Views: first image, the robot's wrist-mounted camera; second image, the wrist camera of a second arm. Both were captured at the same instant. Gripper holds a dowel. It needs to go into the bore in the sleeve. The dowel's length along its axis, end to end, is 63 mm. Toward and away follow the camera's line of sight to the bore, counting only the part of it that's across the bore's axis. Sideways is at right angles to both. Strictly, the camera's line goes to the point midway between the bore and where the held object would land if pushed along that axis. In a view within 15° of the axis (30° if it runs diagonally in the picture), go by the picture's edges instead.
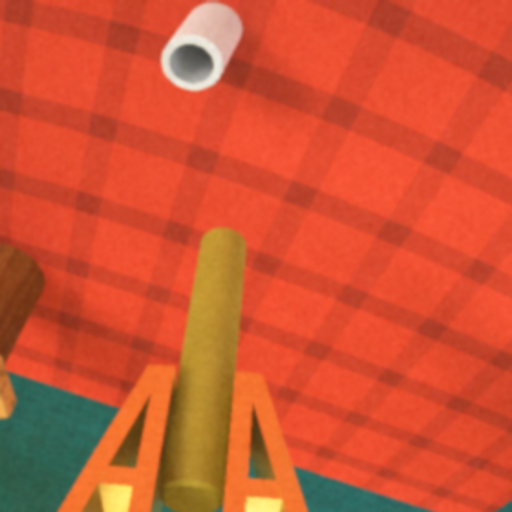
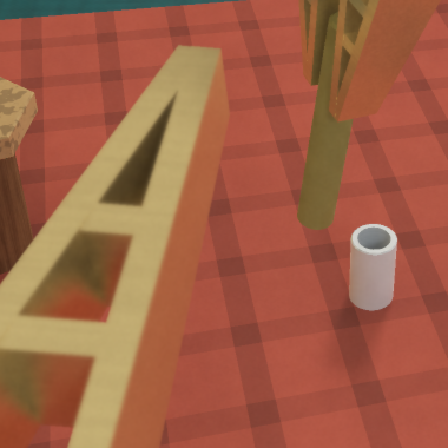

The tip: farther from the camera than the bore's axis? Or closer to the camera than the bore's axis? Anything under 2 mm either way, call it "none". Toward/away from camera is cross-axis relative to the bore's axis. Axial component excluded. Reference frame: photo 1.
Farther
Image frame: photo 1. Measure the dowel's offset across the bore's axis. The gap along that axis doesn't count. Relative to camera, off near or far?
Far
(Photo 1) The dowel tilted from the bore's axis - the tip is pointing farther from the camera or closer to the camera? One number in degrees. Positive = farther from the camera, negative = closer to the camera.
6
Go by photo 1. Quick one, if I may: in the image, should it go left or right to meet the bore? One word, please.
left
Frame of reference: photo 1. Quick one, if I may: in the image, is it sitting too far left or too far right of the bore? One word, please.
right
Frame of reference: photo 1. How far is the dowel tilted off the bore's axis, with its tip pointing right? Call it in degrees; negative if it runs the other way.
-5
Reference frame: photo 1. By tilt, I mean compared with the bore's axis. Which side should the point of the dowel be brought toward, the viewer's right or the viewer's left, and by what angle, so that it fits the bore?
The viewer's right, 5°
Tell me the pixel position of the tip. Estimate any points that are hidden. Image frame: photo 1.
(223, 244)
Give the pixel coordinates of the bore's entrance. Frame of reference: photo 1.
(191, 64)
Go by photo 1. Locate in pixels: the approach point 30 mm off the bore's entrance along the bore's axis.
(152, 128)
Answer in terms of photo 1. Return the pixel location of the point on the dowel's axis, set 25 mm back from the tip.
(213, 324)
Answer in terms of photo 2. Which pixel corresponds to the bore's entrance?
(374, 238)
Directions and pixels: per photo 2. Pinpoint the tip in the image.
(315, 218)
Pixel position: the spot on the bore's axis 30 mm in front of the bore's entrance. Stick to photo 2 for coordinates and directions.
(378, 158)
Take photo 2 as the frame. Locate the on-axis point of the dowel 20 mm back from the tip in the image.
(325, 162)
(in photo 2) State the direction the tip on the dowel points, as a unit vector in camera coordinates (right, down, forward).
[-0.19, 0.74, 0.65]
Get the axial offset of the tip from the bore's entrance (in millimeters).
29.1
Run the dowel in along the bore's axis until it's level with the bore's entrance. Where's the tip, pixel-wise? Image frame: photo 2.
(314, 297)
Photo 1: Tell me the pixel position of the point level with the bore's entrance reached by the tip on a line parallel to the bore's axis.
(247, 170)
